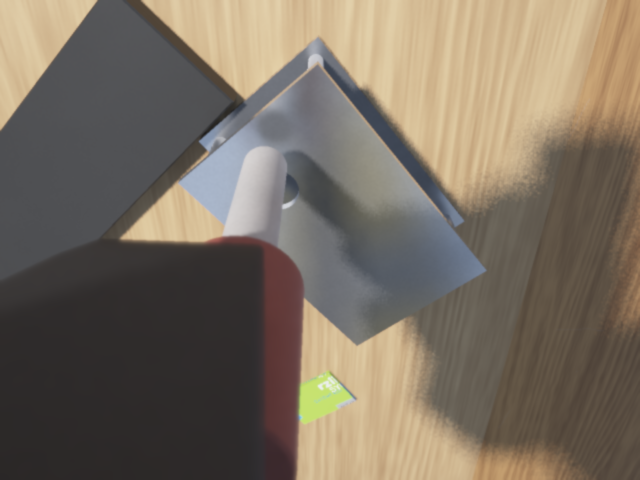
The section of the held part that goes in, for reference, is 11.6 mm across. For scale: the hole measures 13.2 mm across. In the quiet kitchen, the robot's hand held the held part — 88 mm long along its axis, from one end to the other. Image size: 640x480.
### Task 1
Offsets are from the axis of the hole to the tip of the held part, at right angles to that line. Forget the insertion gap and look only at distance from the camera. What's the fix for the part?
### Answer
Move it away from the camera.
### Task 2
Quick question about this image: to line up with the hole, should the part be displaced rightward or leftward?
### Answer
It should be displaced rightward.
